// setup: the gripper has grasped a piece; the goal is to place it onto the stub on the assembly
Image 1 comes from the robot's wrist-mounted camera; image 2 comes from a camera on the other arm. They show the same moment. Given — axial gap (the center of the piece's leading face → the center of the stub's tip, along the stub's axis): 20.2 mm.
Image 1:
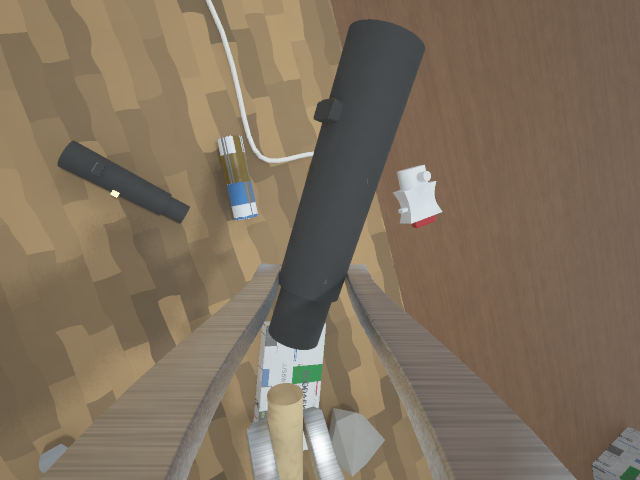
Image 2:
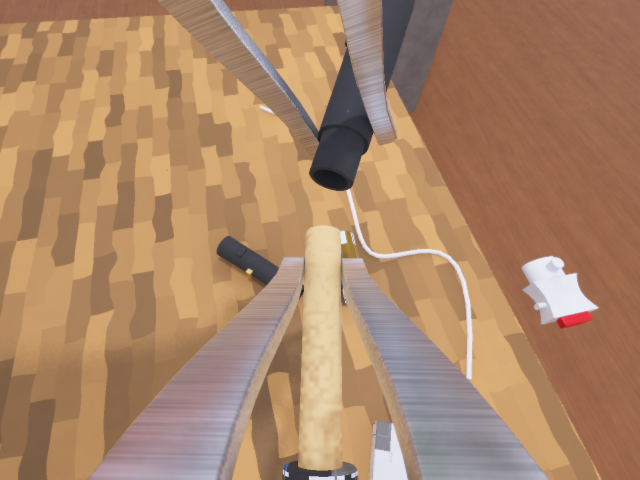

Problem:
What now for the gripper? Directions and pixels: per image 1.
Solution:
Tilt the piece's rear end 17° left, pivoting on its leading end. Move the piece 2.6 mm left. Then slide it straight on.
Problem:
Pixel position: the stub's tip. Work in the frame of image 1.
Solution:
[285, 393]
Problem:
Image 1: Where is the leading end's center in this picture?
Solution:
[293, 336]
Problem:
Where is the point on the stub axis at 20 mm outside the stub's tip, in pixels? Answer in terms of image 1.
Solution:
[284, 336]
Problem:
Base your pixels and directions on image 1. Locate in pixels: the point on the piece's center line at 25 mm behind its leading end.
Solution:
[316, 262]
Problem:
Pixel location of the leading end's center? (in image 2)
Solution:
[330, 179]
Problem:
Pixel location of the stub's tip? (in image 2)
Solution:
[323, 232]
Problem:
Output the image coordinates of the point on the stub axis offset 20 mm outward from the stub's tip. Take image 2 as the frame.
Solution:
[323, 181]
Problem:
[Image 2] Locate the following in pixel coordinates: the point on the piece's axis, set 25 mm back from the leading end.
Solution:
[349, 122]
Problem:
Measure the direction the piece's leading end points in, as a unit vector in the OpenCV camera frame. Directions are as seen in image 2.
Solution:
[-0.29, 0.91, -0.30]
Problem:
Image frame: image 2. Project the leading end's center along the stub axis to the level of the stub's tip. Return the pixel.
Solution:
[330, 231]
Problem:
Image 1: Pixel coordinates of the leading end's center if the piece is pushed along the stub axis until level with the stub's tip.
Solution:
[293, 394]
